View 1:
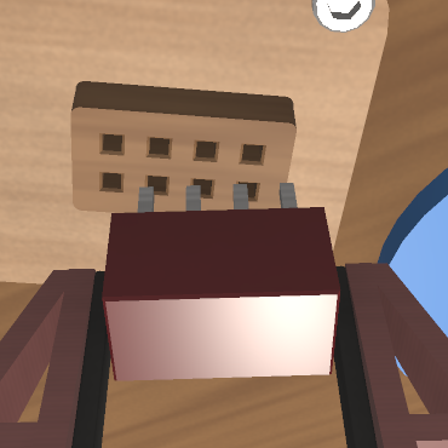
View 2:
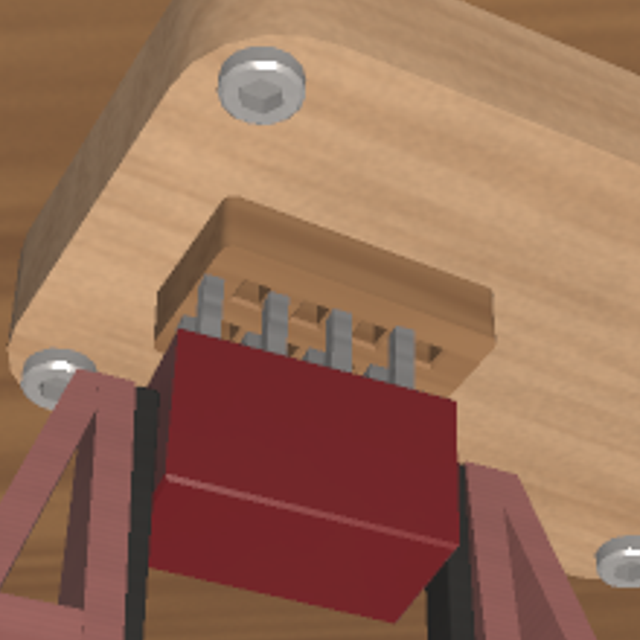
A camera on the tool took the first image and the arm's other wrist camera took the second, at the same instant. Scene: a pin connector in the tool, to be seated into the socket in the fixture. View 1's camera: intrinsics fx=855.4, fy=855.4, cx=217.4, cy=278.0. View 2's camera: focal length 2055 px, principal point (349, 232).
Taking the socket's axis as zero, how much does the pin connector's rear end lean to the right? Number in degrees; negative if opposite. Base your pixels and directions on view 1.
1
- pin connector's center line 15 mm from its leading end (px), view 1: (220, 301)
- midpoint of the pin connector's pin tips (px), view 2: (295, 328)

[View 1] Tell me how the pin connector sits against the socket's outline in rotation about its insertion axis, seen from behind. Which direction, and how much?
Counterclockwise, 6 degrees

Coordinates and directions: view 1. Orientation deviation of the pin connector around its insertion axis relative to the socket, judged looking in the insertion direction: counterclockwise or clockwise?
counterclockwise
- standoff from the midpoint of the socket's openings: 3 mm

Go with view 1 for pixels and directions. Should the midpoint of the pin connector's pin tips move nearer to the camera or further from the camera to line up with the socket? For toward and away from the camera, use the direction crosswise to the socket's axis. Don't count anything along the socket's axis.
nearer

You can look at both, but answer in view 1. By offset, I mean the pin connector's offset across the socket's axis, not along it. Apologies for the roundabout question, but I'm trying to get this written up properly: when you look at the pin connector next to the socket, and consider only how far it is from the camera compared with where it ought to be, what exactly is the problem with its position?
It's too far from the camera
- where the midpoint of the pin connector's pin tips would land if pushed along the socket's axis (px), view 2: (295, 303)
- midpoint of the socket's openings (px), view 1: (181, 168)
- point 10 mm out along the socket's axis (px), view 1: (179, 226)
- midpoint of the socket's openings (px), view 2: (324, 344)
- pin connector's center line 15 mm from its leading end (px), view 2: (288, 492)
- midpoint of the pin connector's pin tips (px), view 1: (217, 209)

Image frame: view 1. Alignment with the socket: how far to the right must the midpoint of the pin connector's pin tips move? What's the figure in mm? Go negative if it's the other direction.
-4

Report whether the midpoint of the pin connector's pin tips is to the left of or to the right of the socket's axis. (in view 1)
right
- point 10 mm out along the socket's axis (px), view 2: (325, 446)
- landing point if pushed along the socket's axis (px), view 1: (216, 195)

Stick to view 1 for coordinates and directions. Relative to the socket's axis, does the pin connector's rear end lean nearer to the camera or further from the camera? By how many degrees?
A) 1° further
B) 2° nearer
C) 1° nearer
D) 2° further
B

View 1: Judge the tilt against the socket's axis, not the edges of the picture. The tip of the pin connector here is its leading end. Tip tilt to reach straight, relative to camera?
2° toward the camera.

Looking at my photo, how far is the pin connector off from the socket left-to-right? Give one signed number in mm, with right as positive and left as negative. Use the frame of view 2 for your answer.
-2 mm

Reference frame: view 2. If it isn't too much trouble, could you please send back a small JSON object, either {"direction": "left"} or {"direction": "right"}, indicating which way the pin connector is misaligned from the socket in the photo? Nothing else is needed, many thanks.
{"direction": "left"}
